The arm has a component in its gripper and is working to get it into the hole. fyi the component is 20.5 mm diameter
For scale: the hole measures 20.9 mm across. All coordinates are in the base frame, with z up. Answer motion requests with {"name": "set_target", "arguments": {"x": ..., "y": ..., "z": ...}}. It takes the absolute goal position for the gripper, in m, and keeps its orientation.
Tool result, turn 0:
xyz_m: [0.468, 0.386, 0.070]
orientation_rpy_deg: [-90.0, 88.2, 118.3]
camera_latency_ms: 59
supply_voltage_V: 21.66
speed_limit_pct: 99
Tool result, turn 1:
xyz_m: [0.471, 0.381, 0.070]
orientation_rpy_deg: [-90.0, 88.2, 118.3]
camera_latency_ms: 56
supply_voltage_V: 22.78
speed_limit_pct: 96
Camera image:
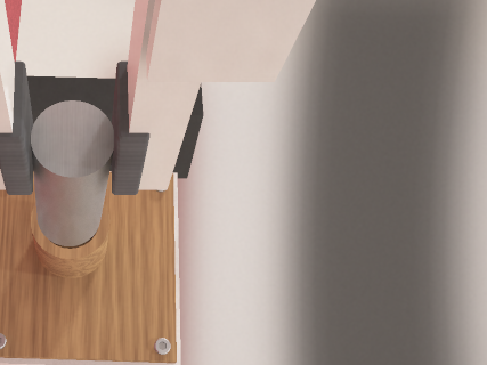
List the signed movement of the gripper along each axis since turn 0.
[0.003, -0.005, 0.000]
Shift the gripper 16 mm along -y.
{"name": "set_target", "arguments": {"x": 0.471, "y": 0.365, "z": 0.070}}
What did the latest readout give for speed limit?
96%
